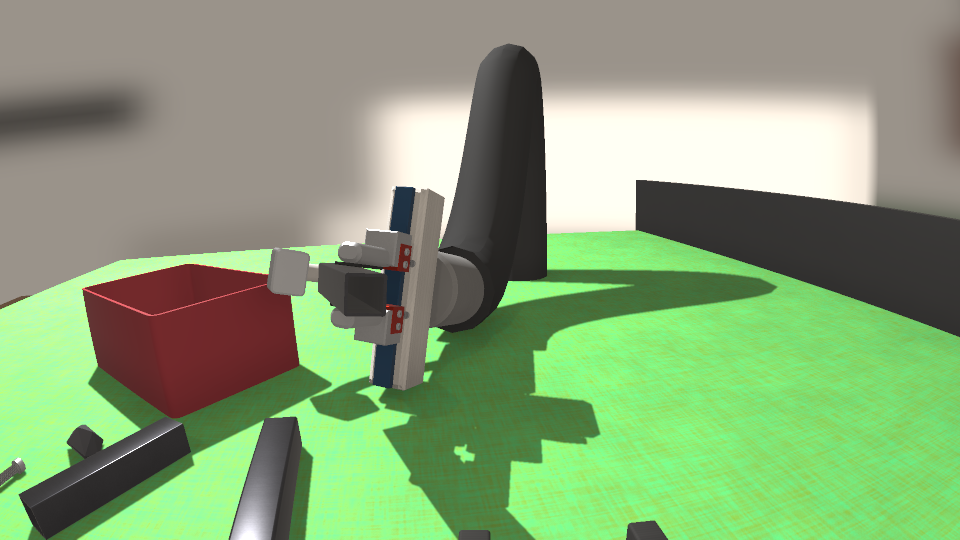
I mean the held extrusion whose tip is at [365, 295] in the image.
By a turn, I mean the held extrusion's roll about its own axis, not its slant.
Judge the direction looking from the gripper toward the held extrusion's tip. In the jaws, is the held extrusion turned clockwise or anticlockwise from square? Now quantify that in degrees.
5° clockwise
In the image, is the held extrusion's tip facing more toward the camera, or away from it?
toward
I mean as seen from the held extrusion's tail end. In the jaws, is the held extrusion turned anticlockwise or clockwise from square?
clockwise
